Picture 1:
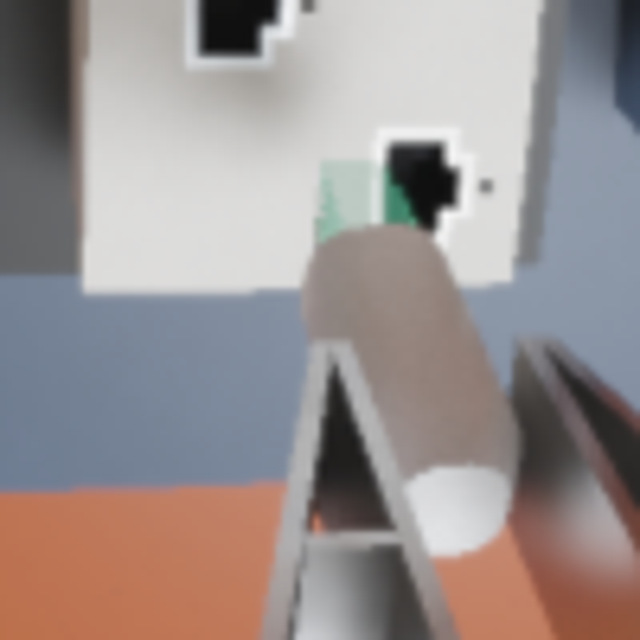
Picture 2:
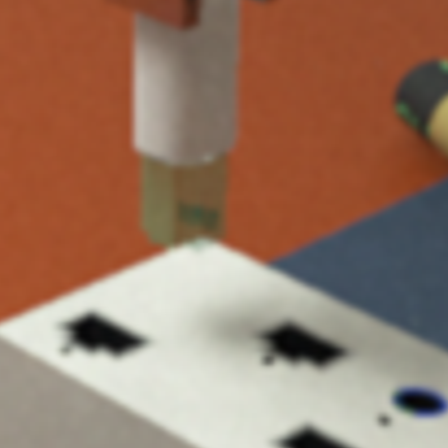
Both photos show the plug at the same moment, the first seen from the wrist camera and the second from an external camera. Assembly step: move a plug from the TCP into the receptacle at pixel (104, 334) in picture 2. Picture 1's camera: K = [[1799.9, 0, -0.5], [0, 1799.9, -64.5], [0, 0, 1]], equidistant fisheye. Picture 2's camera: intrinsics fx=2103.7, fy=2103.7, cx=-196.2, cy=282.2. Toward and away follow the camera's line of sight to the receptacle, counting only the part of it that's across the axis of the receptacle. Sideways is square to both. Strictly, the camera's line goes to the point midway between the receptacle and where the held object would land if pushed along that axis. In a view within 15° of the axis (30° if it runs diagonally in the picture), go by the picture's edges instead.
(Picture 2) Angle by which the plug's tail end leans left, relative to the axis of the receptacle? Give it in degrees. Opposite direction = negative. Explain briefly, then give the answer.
Tip at (183, 235)
30 mm back along its center line: (186, 53)
If it were straight, that would be at (200, 58)
The difference has a component of 14.1 px left
At about 6.74 px/mm, that's 14.1 / 6.74 = 2.1 mm
Its tail end leans asin(2.1 / 30) = 4° that way, so its tip points right
=> +4

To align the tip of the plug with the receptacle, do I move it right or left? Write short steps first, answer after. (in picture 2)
Tip at (183, 235), receptacle at (104, 334)
Gap along the axis ≈ 16.1 mm
Pushed straight in, it lands at (174, 324)
Its miss has a component of 69.2 px right
Scale that way ≈ 6.33 px/mm
Offset = 69.2 / 6.33 = 10.9 mm
=> left

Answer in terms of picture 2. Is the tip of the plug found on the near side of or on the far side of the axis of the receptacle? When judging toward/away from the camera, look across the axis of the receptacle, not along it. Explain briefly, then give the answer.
Picture 2: tip at (183, 235), receptacle at (104, 334)
Picture 1: tip at (346, 208), receptacle at (413, 187)
Let g be the gap along the axis, d the offset away from picture 2's camera, and s the offset to the right in picture 2
s ≈ 10.9 mm
In picture 2 it looks 16.4 mm out along the axis: 0.87 g + 0.5 d - 0.01 s = 16.4
In picture 1 it looks -7.2 mm across the axis (right is positive): -0.98 d - 0.19 s = -7.2
Solving: g = 16.0 mm, d = 5.2 mm
=> far side
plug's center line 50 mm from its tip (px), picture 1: (451, 509)
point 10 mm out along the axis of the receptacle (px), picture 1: (432, 224)
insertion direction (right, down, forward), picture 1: [0.00, -0.27, 0.96]
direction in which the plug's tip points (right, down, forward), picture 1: [-0.01, -0.35, 0.94]
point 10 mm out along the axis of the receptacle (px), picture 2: (108, 279)
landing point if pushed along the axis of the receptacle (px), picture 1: (321, 149)

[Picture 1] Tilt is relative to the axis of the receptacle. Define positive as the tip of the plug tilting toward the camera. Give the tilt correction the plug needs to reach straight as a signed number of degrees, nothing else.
-5

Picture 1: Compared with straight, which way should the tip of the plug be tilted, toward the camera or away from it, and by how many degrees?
Away from the camera, 5°
